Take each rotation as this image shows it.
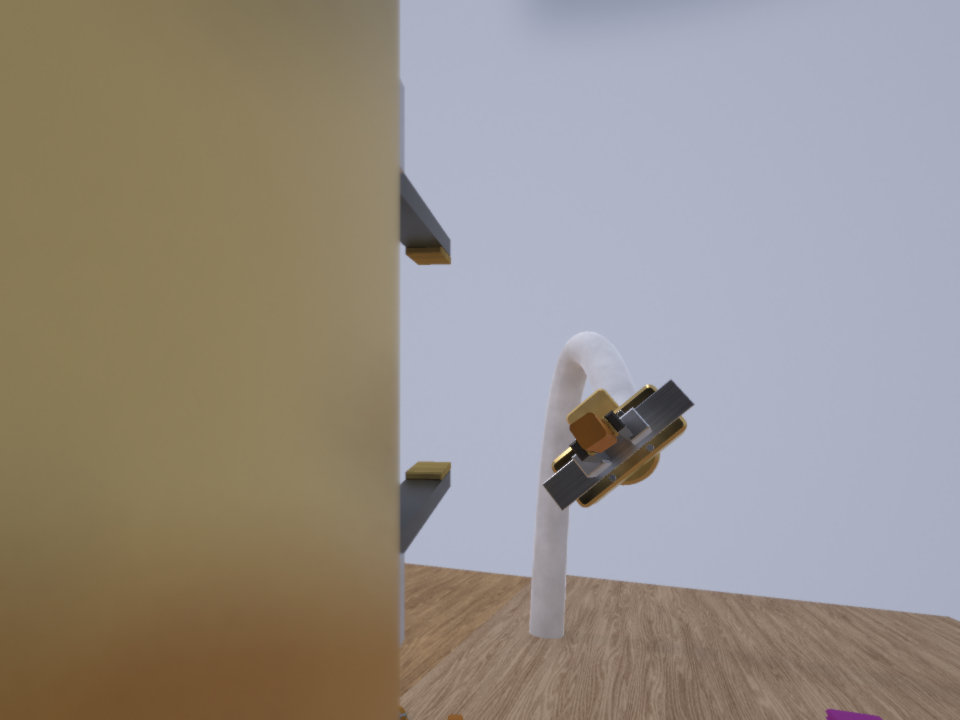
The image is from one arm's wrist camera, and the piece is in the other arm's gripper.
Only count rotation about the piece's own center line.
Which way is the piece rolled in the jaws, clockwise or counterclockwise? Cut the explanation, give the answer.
clockwise

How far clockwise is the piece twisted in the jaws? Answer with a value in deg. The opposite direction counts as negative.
5
